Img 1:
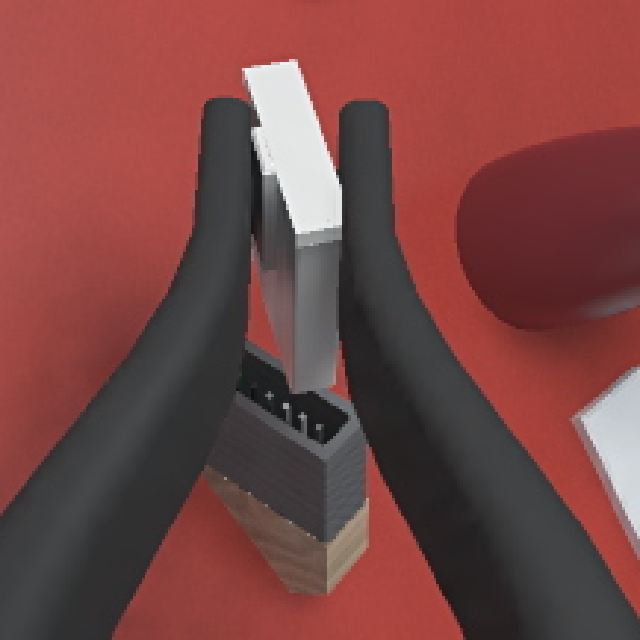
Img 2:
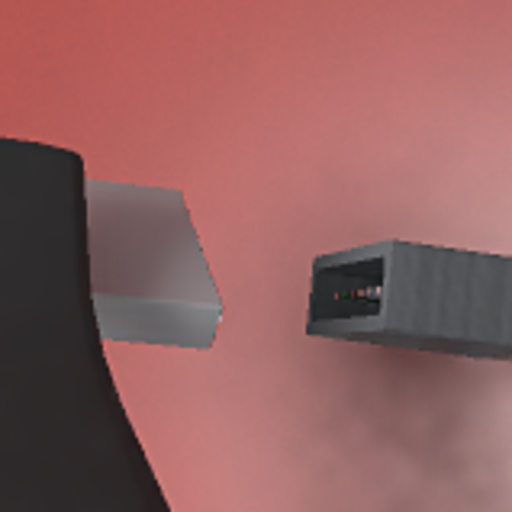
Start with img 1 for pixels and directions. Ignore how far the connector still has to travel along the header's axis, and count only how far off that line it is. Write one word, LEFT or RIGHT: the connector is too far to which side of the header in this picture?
RIGHT
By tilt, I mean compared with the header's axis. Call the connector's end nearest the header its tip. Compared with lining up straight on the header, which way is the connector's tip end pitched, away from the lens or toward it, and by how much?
Away from the lens, 4.6°
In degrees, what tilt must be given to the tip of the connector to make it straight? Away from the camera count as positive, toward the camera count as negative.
-4.6°
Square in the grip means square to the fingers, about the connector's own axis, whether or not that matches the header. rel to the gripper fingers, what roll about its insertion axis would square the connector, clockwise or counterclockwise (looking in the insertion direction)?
clockwise
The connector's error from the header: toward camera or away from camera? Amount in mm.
Toward camera, 3 mm.
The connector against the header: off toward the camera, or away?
toward the camera
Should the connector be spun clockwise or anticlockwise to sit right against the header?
anticlockwise
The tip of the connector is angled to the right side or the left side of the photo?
It is angled to the left side.
